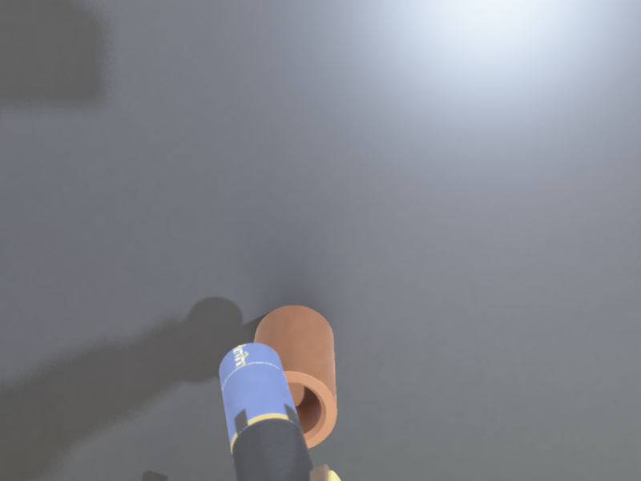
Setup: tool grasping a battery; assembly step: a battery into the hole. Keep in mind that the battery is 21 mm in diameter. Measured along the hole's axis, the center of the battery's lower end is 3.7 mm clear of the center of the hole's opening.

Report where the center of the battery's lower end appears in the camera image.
(250, 368)

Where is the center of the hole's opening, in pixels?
(289, 413)

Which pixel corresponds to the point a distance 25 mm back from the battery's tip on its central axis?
(261, 416)

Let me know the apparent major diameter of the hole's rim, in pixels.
65 px

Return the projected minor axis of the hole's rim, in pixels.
54 px

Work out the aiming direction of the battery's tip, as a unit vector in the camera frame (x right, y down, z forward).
[-0.24, -0.40, 0.88]

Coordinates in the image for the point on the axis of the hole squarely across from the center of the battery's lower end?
(288, 419)

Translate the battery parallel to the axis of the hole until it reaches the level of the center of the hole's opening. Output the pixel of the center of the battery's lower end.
(251, 362)

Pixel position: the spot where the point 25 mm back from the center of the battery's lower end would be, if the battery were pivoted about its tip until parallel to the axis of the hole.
(241, 413)

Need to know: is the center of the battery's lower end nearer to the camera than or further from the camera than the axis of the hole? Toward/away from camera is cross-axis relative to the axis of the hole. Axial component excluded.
Nearer

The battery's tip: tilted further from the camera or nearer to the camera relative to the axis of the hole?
Nearer

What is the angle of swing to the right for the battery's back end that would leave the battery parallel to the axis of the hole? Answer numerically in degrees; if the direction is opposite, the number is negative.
-14

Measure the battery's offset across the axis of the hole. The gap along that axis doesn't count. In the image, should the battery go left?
No

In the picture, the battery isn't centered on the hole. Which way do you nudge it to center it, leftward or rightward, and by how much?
Rightward, 15.3 mm
